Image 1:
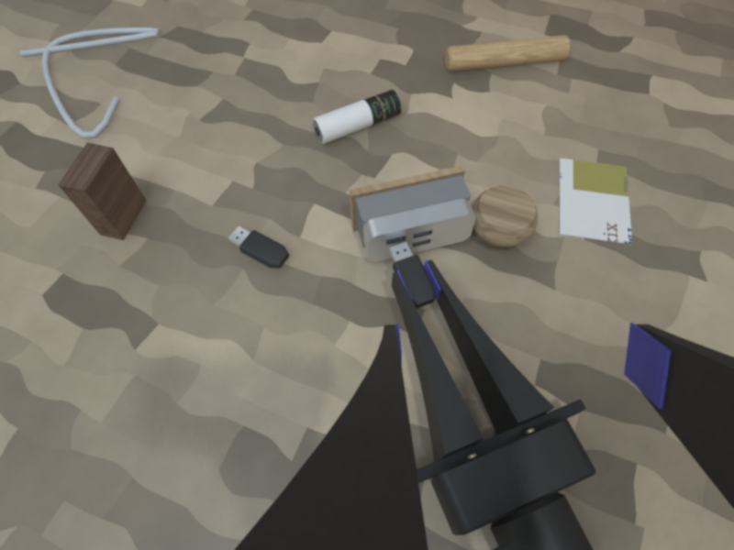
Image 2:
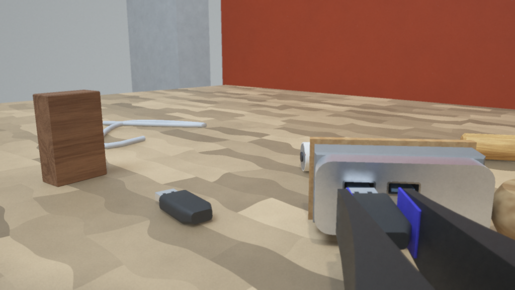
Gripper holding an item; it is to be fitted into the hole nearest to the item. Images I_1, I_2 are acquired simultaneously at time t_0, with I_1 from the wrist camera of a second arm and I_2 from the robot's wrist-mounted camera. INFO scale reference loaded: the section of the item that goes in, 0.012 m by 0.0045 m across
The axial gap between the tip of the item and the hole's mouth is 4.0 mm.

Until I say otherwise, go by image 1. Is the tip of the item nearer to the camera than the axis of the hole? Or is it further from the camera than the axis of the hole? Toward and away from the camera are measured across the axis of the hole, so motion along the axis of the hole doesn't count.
further
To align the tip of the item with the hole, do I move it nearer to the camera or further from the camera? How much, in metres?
0.001 m nearer
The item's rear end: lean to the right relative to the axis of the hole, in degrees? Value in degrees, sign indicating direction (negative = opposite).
6
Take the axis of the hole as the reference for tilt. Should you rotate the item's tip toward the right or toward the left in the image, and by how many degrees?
Toward the right, 6°
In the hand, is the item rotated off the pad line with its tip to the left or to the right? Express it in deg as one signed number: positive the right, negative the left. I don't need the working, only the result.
0
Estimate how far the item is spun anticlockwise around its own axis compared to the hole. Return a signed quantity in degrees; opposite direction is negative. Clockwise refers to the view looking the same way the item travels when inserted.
0
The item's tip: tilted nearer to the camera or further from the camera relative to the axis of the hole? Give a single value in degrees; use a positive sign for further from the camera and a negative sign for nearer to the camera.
-3
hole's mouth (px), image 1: (396, 240)
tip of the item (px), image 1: (397, 246)
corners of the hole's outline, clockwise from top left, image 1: (387, 240), (405, 236), (404, 240), (386, 244)
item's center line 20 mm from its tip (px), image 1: (410, 271)
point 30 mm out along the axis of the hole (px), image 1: (409, 279)
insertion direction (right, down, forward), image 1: [-0.26, -0.85, 0.46]
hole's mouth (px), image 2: (358, 187)
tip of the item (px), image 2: (359, 192)
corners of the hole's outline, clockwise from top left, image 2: (344, 181), (374, 182), (373, 193), (344, 192)
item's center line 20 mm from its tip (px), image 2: (371, 211)
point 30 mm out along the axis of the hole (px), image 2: (367, 213)
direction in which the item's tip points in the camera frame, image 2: [0.01, -0.25, 0.97]
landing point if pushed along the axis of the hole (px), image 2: (358, 189)
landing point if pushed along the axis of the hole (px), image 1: (396, 241)
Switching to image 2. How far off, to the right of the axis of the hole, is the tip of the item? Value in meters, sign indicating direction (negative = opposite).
0.000
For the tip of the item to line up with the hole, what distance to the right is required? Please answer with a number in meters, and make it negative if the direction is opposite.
0.000
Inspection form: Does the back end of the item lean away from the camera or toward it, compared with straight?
The back end leans 4° away from the camera.
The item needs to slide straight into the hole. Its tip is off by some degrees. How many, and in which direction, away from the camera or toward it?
4 degrees, toward the camera.
